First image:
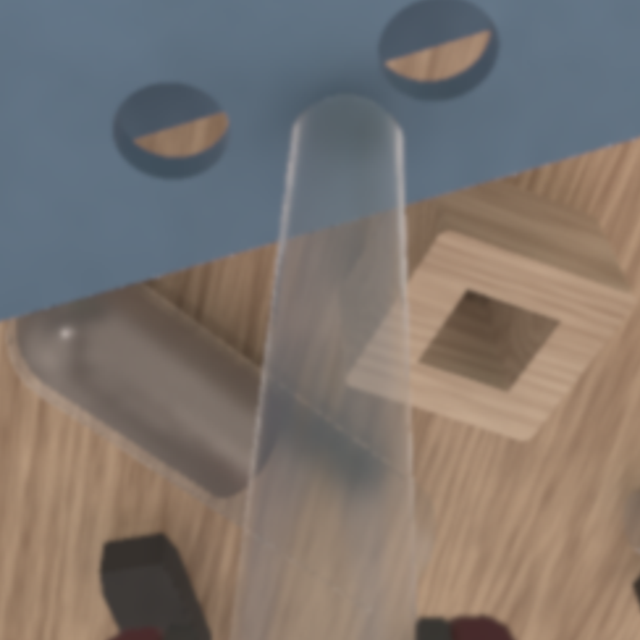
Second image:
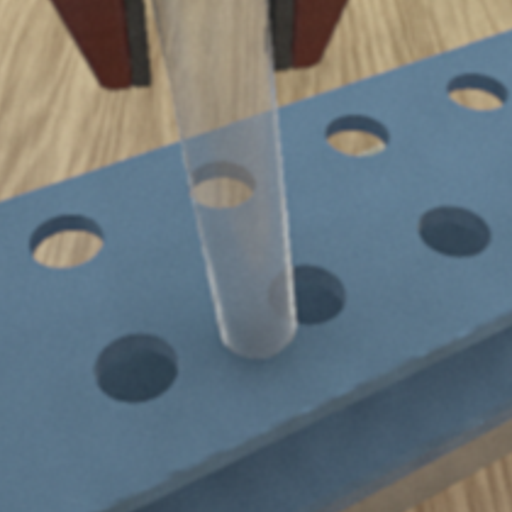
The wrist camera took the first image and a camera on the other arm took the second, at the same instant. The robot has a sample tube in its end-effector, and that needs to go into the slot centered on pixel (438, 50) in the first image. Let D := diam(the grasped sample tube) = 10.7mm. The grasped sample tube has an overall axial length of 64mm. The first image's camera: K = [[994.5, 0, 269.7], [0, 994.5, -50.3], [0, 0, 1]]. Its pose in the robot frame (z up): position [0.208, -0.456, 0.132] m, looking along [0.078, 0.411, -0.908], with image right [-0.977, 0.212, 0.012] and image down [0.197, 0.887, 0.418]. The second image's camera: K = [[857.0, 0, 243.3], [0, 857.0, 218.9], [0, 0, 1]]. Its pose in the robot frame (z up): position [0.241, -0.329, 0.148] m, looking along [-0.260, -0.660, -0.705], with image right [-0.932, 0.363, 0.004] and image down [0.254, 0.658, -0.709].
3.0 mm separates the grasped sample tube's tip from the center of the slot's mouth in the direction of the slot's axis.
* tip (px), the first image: (347, 135)
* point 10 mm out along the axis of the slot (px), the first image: (456, 107)
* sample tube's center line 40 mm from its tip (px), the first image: (328, 535)
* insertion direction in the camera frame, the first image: [-0.01, -0.42, 0.91]
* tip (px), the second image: (258, 329)
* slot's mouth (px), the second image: (307, 293)
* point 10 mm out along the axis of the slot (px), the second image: (311, 248)
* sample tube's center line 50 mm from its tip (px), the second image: (216, 46)
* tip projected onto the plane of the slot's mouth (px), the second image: (258, 342)
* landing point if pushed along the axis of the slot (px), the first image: (344, 117)
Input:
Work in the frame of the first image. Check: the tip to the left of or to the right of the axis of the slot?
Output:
left
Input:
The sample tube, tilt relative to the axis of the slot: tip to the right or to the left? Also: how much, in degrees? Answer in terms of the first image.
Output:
right, 6.9 degrees
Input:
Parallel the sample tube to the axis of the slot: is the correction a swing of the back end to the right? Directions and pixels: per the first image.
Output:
yes
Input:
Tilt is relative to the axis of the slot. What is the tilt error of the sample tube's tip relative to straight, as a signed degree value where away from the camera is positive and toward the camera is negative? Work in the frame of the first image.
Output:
-1.6°
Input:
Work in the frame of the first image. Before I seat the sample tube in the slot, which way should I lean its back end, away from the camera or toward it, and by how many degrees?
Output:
Toward the camera, by 1.6 degrees.
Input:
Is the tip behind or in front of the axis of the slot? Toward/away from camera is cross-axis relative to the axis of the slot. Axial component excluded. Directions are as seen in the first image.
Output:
behind
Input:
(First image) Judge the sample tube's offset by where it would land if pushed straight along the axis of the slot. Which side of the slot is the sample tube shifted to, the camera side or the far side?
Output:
The far side, 5.5 mm.
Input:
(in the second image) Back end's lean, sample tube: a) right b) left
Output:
b
